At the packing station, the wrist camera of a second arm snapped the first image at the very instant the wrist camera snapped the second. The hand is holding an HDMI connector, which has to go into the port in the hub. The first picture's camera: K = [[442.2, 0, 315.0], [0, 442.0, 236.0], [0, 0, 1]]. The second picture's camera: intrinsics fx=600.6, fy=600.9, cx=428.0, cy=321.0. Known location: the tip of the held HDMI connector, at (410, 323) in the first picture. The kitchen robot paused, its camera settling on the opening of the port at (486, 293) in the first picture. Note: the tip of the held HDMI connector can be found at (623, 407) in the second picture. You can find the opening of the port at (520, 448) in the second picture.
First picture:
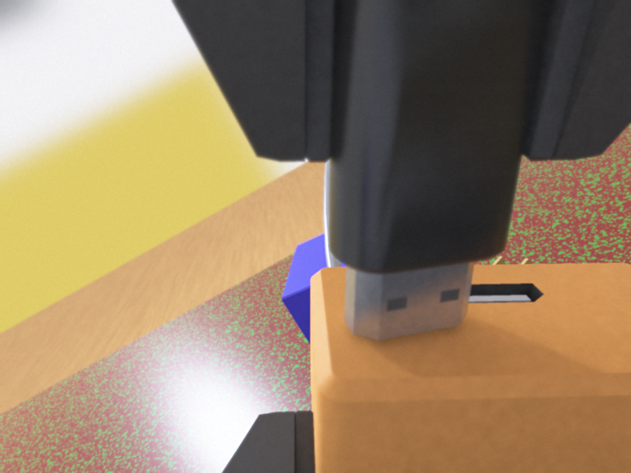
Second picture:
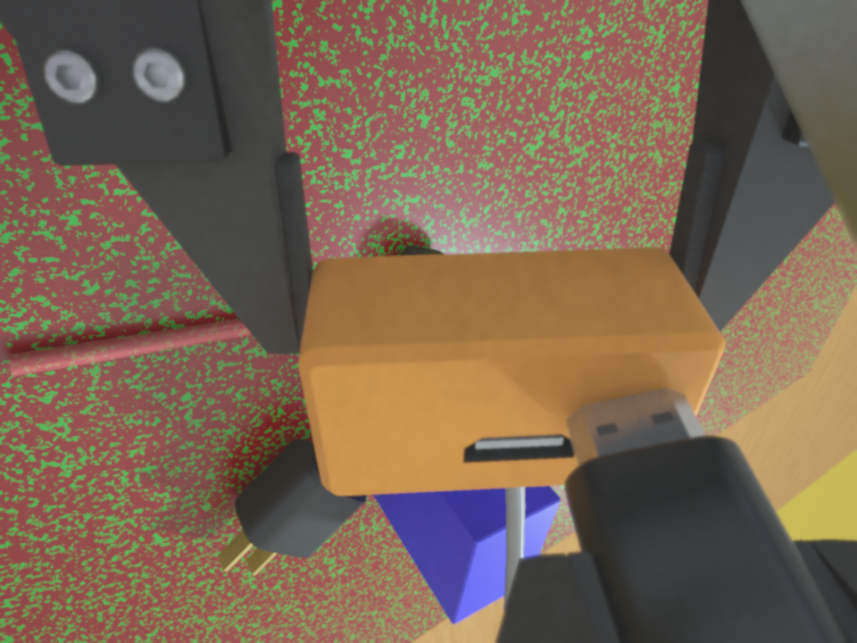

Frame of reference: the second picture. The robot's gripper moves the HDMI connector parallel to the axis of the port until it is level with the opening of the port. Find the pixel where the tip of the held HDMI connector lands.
(622, 405)
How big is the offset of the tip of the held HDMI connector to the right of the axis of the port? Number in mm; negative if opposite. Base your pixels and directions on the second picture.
+13.5
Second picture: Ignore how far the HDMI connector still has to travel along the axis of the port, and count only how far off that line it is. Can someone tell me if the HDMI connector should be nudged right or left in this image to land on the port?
It should be nudged left.
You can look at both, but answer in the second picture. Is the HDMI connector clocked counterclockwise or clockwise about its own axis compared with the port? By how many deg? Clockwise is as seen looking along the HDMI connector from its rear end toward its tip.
counterclockwise, 15°
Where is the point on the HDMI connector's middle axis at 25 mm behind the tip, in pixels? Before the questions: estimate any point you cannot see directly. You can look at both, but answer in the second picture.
(710, 621)
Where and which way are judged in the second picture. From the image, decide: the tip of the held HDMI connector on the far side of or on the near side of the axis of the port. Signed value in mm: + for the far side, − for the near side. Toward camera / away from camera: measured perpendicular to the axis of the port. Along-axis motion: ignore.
-3.2
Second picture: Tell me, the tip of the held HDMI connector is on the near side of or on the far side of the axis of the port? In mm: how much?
near side, 3.2 mm
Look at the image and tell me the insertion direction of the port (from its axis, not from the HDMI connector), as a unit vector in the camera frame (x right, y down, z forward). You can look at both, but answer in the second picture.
[-0.05, -0.64, 0.77]
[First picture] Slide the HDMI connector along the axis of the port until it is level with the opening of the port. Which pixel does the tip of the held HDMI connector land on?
(409, 326)
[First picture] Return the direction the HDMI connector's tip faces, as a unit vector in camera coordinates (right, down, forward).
[0.00, 0.93, 0.37]
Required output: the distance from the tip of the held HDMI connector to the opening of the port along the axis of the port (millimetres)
0.4 mm
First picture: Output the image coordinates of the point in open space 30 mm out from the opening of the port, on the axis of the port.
(528, 37)
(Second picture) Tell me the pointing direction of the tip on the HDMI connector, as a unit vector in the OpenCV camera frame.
[-0.05, -0.64, 0.77]
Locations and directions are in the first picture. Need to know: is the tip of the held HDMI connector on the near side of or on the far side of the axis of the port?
near side
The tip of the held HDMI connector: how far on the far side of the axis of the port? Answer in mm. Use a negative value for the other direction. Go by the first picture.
-11.2
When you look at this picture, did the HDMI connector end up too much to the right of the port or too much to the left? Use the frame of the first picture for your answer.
left
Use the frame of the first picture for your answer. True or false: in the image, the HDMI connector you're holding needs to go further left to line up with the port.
False
